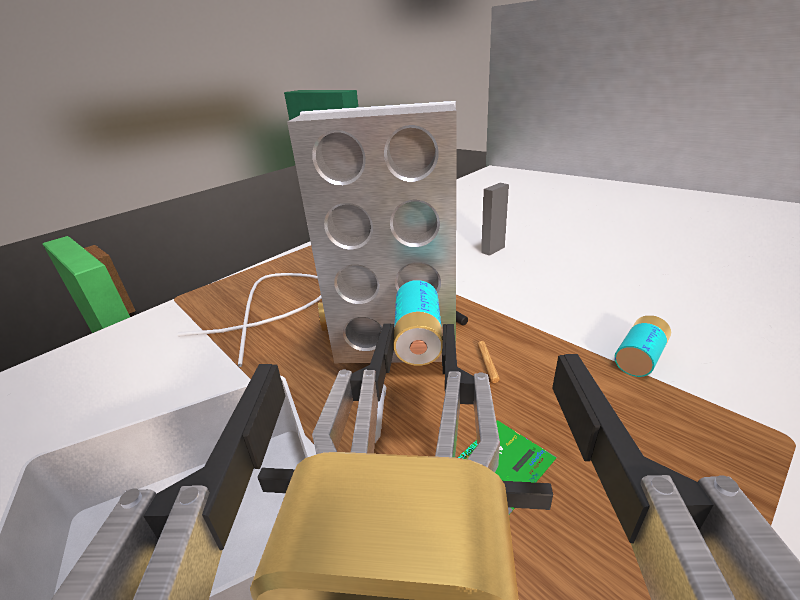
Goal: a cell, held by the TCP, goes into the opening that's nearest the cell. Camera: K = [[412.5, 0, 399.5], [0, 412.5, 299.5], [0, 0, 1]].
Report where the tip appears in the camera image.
(416, 298)

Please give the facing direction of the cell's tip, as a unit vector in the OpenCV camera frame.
[0.02, -0.52, 0.85]

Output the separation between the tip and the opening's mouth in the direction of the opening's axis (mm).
26.4 mm

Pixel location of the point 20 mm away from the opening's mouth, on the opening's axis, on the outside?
(417, 295)

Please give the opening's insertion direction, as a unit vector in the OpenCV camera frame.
[0.07, -0.52, 0.85]

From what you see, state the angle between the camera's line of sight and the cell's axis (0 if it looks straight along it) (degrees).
31.2°

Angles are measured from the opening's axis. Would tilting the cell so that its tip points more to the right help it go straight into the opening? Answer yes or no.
yes

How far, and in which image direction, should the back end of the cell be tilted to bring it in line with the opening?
2.7° to the left

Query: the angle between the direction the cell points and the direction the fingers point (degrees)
5.3°

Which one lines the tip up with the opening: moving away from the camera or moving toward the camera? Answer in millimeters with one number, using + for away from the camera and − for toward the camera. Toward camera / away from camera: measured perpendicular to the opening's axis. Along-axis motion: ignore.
0.8

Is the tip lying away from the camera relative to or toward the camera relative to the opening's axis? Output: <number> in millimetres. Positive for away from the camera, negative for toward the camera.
-0.8

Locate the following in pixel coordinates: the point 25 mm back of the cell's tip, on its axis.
(417, 316)

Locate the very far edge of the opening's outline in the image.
(416, 300)

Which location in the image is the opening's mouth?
(418, 283)

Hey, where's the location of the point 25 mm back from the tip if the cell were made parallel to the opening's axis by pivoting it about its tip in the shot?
(415, 316)

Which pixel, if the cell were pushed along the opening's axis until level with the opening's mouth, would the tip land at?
(417, 282)
